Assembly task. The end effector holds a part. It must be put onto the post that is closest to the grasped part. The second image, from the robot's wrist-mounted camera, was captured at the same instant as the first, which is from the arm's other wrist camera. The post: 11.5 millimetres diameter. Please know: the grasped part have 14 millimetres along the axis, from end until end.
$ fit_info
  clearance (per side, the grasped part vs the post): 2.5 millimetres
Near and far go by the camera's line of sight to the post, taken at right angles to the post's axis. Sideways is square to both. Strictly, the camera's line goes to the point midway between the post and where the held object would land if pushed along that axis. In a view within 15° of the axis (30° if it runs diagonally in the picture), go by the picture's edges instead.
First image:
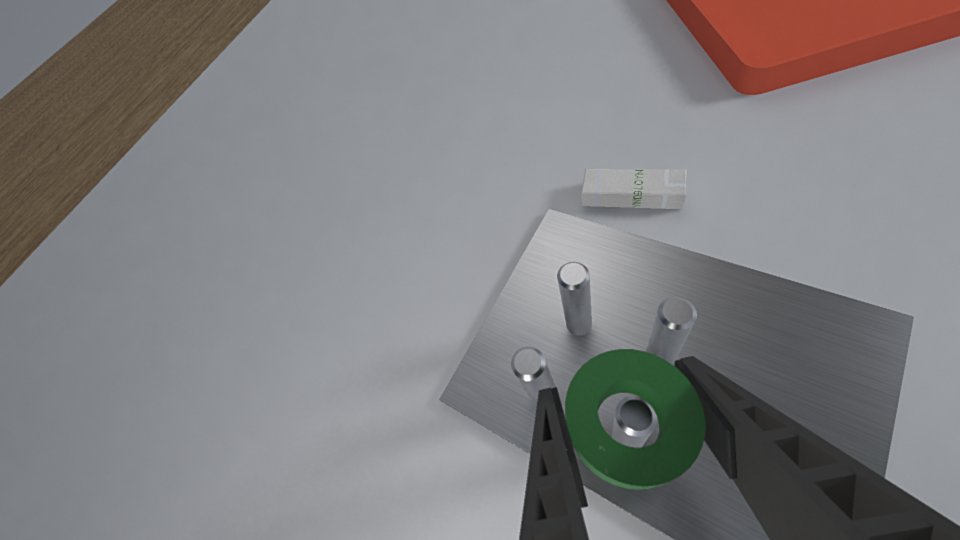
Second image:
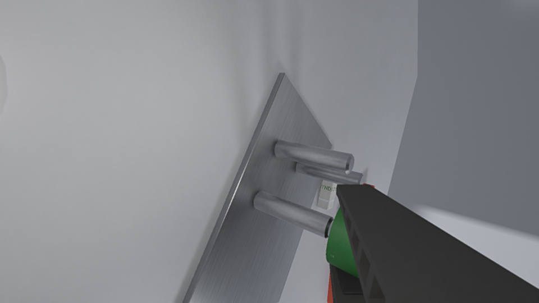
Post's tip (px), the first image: (636, 414)
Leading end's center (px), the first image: (627, 422)
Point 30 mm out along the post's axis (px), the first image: (645, 390)
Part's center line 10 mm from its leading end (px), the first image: (630, 415)
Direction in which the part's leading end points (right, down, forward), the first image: [0.22, 0.50, 0.84]
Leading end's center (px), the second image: (339, 228)
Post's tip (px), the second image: (331, 228)
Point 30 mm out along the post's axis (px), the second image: (396, 254)
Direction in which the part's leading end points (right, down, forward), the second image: [-0.81, -0.22, 0.55]
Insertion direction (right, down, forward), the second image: [-0.80, -0.19, 0.57]
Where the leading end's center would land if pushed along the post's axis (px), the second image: (330, 225)
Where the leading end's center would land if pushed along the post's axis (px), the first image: (626, 425)
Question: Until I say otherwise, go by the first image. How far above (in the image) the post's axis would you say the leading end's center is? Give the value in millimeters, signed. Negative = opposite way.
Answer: -2.8
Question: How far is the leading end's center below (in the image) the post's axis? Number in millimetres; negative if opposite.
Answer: 2.8
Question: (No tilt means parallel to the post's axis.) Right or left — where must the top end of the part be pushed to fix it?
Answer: It must be pushed to the left.
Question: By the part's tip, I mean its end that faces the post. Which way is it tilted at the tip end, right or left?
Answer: left
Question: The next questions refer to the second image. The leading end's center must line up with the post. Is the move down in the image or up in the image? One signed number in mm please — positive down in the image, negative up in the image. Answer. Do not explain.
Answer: 1.4
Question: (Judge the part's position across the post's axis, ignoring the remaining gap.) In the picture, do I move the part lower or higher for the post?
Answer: Move it lower in the picture.
